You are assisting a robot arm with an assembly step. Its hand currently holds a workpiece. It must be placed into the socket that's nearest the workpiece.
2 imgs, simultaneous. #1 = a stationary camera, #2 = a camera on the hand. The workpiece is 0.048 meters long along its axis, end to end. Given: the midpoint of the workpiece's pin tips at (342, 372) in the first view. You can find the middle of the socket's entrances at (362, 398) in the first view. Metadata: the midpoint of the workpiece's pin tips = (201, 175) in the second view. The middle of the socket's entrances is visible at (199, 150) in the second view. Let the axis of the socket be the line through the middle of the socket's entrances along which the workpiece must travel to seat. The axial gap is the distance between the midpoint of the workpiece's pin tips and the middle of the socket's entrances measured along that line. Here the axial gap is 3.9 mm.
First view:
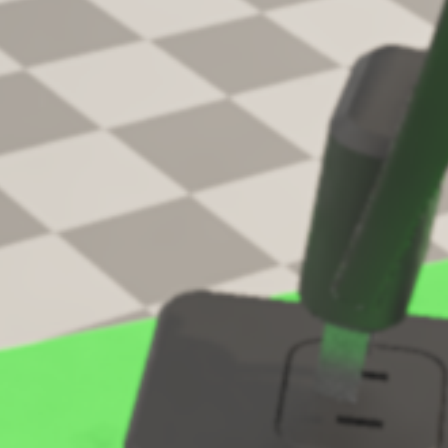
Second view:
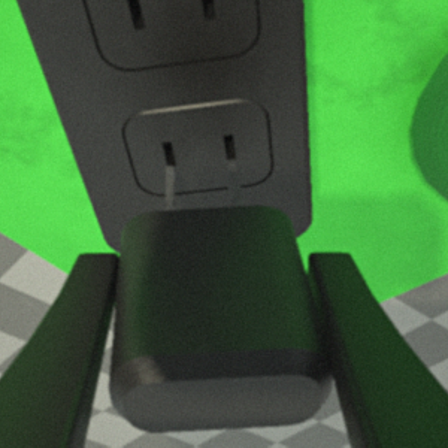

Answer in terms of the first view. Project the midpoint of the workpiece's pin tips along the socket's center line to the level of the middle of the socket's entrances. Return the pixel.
(340, 394)
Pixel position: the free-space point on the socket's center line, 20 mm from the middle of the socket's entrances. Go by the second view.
(202, 225)
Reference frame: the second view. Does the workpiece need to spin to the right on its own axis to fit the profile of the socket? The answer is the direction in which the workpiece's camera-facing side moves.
no
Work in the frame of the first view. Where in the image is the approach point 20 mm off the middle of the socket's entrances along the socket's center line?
(375, 281)
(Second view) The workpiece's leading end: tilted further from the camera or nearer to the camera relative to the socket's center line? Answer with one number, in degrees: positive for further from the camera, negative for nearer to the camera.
5
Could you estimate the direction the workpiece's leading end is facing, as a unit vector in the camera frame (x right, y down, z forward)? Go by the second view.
[-0.03, -0.50, 0.87]
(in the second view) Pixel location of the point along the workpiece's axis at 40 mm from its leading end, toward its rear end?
(217, 351)
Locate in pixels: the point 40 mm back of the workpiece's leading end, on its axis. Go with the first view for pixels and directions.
(390, 139)
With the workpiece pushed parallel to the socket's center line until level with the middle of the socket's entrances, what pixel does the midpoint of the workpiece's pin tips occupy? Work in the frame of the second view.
(200, 162)
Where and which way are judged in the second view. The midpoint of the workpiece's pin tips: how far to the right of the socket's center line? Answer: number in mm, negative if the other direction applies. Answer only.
0.2
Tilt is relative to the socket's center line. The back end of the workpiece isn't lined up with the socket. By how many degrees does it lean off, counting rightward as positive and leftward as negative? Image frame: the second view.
+2°
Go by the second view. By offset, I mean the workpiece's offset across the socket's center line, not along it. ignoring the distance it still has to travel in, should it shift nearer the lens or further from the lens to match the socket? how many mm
nearer the lens, 3.4 mm
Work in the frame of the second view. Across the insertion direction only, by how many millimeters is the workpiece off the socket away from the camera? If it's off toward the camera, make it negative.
+3.4 mm
